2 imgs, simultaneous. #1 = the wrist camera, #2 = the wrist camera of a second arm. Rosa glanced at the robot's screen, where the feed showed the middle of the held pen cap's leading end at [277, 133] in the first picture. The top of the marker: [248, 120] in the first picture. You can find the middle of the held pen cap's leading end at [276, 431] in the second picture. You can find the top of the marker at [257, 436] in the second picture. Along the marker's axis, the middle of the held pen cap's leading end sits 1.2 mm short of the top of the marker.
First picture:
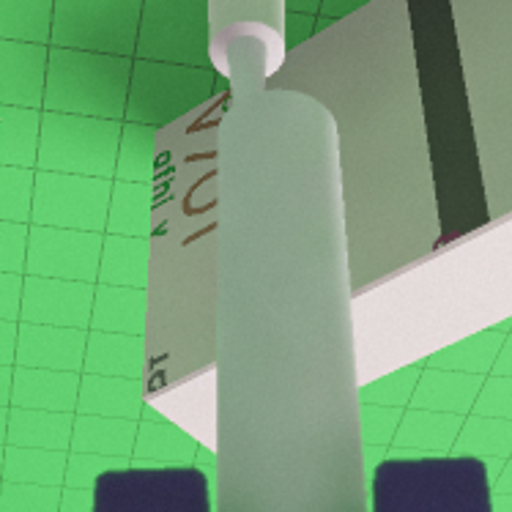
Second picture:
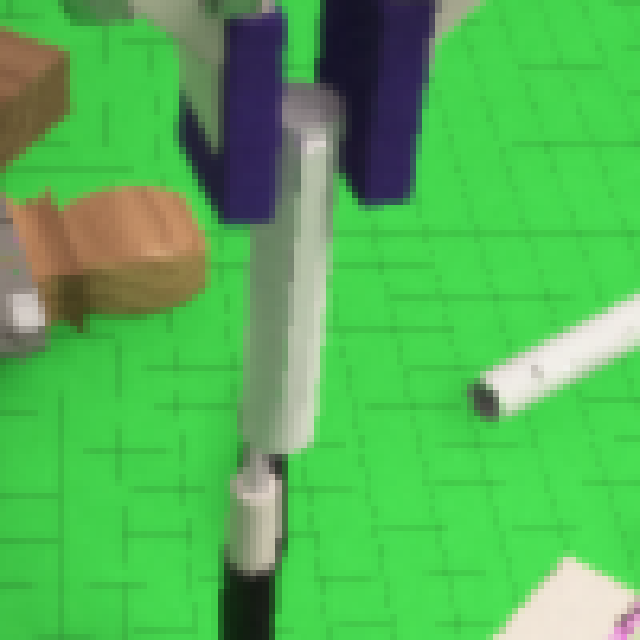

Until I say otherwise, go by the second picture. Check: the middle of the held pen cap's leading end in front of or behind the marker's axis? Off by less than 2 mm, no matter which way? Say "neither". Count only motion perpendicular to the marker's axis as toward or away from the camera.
neither
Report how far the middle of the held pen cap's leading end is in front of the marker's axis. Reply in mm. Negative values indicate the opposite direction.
-0.2
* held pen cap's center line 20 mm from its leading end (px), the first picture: [283, 289]
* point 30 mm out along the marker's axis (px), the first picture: [252, 364]
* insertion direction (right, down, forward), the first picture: [-0.02, -0.73, 0.68]
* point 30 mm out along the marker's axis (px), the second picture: [267, 277]
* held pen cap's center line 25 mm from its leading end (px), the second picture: [285, 300]
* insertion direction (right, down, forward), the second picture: [-0.07, 0.65, 0.75]
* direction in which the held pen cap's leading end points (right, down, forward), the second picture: [-0.07, 0.65, 0.75]
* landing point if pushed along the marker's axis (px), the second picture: [276, 437]
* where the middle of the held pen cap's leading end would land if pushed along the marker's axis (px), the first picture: [277, 125]
